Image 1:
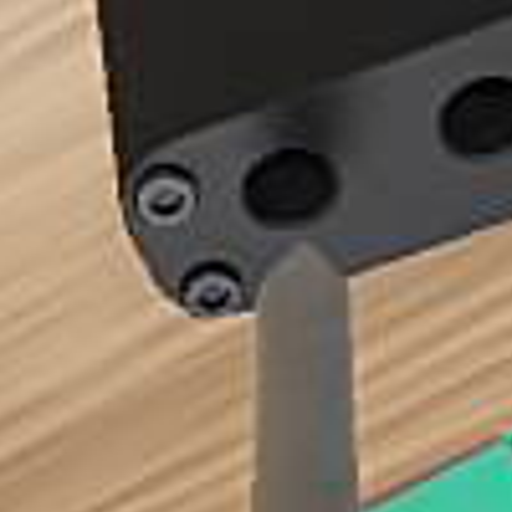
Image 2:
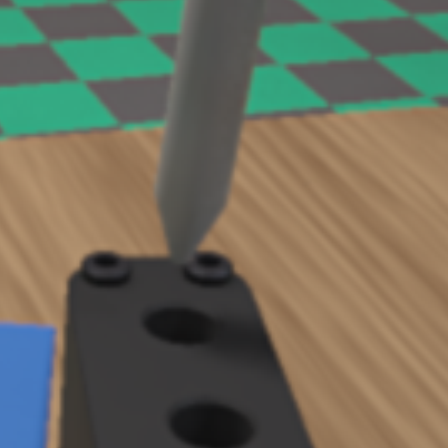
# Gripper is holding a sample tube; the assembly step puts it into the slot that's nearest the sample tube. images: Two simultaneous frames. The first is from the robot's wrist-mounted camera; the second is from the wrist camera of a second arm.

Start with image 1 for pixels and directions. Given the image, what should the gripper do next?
Swing the sample tube's back end 8° right and 4° away from the camera, pivoting on its tip. Shift the sample tube 0.001 m toward the camera. Then slide it straight in.
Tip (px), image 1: [303, 250]
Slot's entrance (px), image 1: [291, 190]
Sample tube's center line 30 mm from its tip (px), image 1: [304, 450]
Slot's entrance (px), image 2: [182, 322]
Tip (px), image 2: [179, 261]
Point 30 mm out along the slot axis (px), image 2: [209, 95]
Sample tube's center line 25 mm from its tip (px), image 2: [216, 55]
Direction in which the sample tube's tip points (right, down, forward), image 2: [-0.12, 0.86, 0.50]
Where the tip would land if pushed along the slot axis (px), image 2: [172, 320]
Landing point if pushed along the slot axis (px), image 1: [291, 199]
